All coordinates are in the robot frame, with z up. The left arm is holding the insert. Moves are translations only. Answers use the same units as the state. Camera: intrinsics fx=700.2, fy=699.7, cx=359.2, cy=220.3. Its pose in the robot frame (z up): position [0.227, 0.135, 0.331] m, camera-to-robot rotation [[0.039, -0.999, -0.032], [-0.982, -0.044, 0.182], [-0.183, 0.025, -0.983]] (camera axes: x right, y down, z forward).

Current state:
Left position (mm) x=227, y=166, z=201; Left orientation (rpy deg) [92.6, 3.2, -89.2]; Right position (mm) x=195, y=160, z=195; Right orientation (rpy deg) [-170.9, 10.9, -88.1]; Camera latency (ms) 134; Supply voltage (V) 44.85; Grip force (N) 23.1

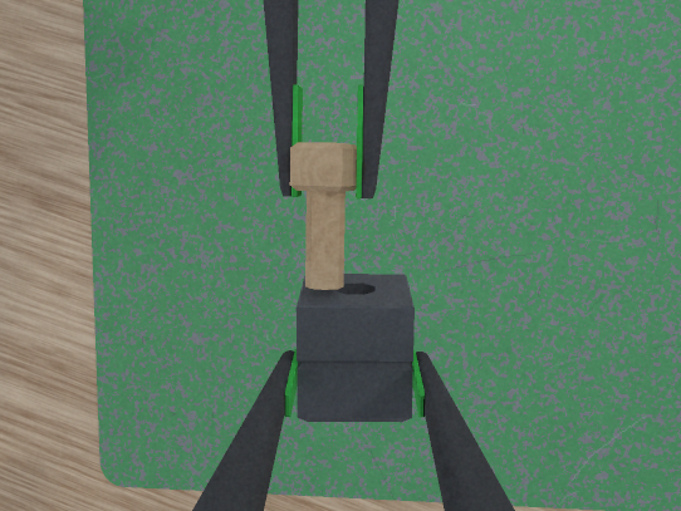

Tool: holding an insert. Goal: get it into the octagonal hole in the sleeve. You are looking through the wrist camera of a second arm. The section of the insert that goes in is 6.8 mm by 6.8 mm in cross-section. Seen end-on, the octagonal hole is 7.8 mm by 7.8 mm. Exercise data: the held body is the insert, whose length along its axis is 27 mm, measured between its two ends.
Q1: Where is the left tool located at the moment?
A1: x=227, y=166, z=201
